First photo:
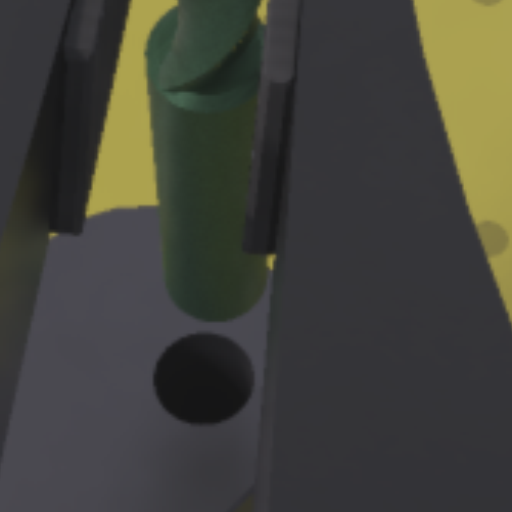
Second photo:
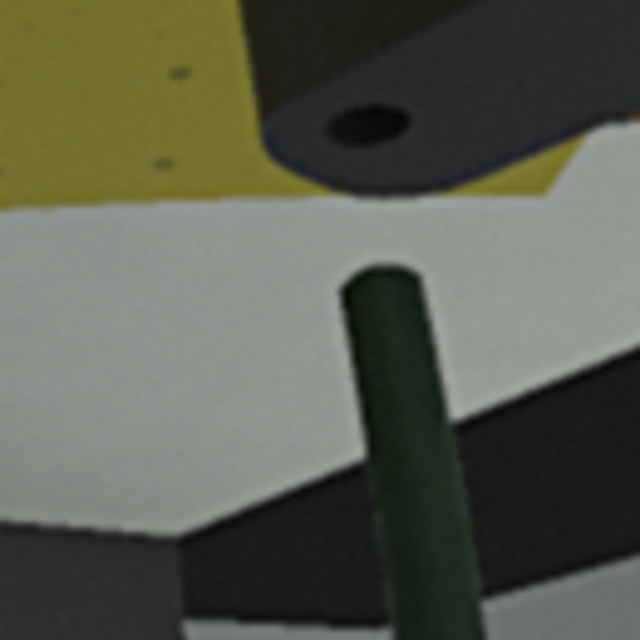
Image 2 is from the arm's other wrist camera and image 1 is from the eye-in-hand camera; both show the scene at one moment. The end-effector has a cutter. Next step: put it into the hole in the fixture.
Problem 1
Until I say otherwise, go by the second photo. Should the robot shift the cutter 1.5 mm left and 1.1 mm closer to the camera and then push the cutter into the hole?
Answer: No. That move goes the wrong way. Tilt the cutter's tail end 7° farther from the camera, pivoting on its leading end. Shift the cutter 1.5 mm right and 1.1 mm closer to the camera. Then guide it straight in.
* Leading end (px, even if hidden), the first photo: (216,276)
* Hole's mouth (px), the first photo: (203,378)
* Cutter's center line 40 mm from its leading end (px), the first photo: (209,64)
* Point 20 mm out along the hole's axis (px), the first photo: (200,272)
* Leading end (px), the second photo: (379,280)
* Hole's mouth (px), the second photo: (367,126)
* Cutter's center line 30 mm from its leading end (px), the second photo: (429,570)
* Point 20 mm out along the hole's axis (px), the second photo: (399,306)
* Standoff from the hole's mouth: 16.5 mm
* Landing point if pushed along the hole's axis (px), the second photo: (354,133)
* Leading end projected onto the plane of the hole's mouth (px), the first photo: (218,363)
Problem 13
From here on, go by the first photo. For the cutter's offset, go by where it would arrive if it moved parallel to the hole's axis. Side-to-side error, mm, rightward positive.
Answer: 1.3 mm
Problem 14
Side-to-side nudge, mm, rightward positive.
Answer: -1.3 mm
